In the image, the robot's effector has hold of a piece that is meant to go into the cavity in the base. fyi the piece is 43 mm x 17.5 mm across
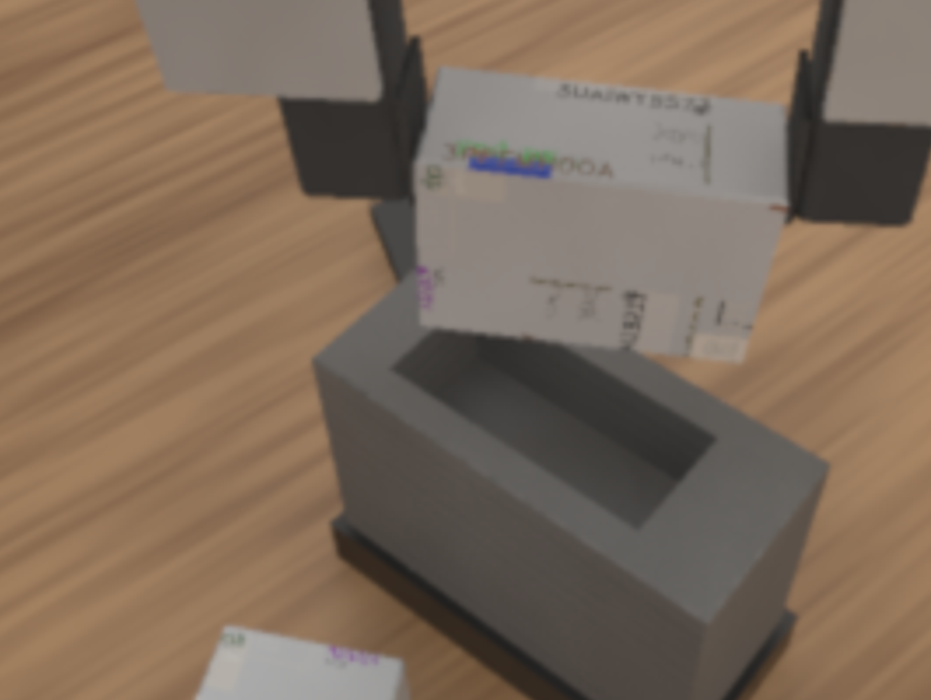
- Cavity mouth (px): (550, 402)
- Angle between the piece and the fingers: 5 degrees
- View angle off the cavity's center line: 37 degrees
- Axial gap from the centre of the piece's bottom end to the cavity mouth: 16.0 mm
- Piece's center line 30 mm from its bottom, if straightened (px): (593, 127)

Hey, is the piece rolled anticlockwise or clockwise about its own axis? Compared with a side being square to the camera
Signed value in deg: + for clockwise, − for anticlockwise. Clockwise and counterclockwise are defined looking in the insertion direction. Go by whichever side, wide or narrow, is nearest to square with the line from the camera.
-1

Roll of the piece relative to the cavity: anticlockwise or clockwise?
Anticlockwise

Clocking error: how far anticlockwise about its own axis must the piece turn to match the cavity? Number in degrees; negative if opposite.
-32

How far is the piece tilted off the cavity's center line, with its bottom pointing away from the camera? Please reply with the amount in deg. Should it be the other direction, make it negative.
1

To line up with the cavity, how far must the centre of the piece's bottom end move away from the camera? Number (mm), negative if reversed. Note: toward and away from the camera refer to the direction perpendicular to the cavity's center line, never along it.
-6.1

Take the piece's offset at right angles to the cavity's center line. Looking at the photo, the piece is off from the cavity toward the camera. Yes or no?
No
